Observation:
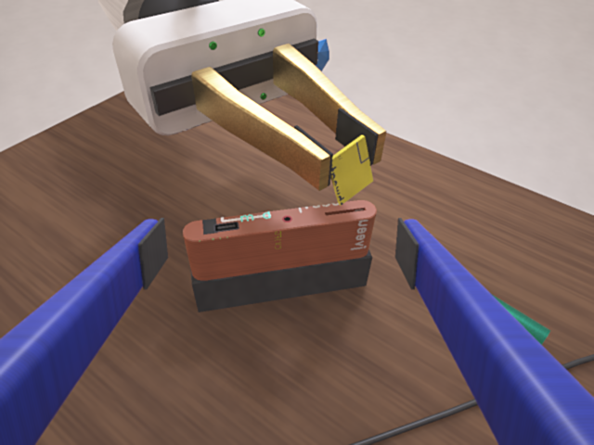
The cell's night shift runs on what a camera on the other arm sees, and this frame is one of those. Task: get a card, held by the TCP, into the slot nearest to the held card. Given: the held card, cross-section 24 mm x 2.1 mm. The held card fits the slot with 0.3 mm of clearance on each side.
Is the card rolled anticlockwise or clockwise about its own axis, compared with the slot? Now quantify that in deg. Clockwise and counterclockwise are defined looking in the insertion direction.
anticlockwise, 24 deg

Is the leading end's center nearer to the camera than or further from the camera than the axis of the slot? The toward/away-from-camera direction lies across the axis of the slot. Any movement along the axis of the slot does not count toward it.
nearer

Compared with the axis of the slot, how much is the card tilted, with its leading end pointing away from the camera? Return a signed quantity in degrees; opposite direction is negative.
+6

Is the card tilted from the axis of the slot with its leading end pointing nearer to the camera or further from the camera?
further

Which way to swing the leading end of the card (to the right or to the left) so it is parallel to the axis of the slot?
left

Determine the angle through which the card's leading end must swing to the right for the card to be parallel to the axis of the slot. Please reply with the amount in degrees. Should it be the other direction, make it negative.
-16
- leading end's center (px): (356, 192)
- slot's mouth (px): (345, 211)
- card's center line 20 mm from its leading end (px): (349, 165)
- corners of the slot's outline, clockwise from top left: (324, 212), (364, 207), (366, 210), (325, 215)
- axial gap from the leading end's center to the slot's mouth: 17.5 mm
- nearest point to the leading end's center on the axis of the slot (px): (348, 188)
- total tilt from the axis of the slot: 17 deg
